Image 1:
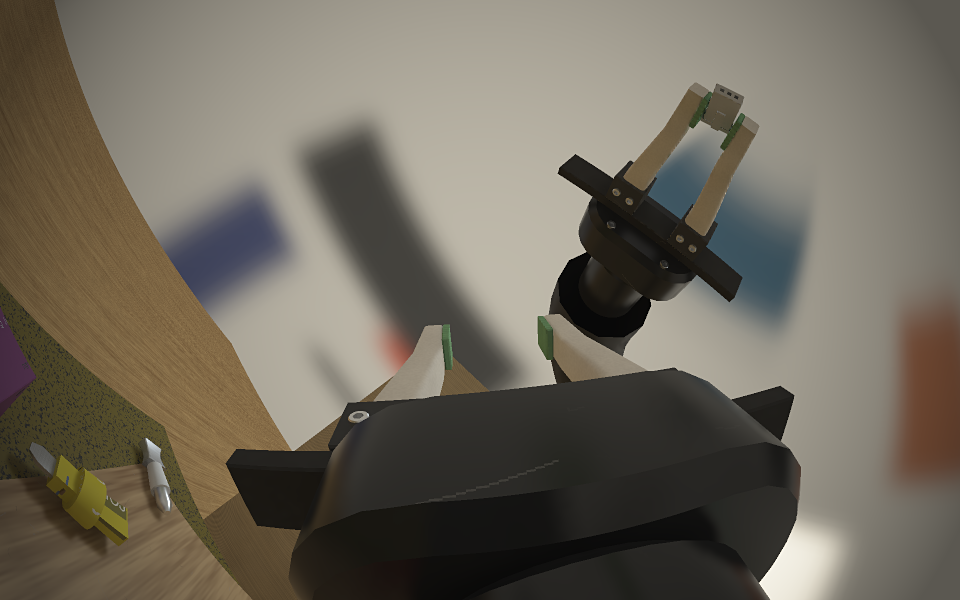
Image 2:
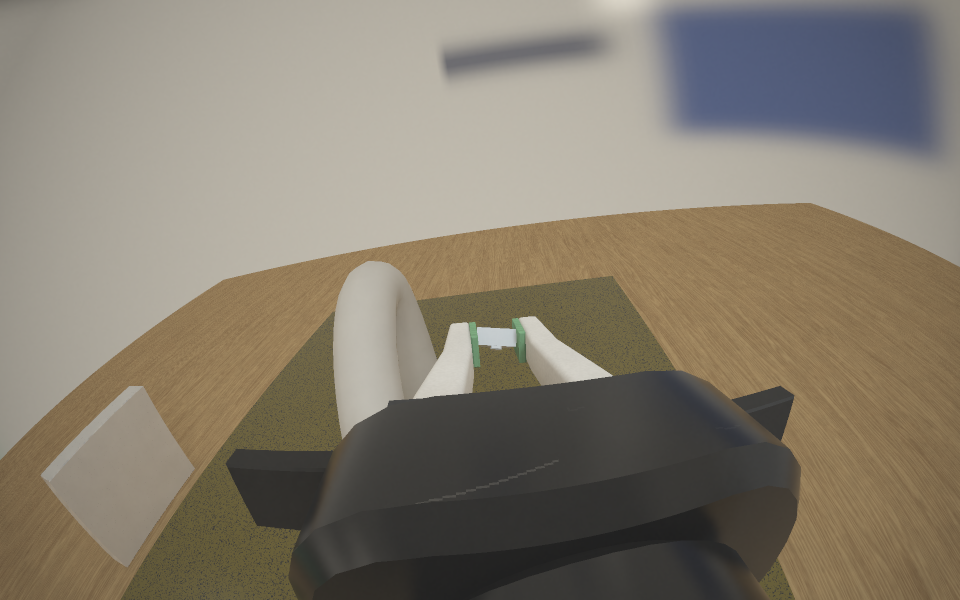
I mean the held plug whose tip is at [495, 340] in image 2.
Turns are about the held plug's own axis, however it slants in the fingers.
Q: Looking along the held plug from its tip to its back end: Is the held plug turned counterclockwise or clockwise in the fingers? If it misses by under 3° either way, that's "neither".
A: Counterclockwise
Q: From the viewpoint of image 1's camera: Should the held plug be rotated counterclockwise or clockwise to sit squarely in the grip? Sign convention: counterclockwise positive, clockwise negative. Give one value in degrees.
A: -8.6
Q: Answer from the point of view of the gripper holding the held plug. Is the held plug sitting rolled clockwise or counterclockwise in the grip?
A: Clockwise
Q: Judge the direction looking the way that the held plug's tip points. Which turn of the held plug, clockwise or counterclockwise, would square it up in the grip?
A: Counterclockwise
